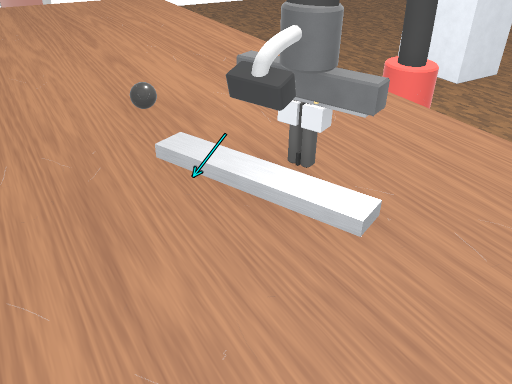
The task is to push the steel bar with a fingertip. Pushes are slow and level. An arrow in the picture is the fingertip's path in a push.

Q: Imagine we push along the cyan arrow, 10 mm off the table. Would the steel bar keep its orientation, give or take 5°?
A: No.
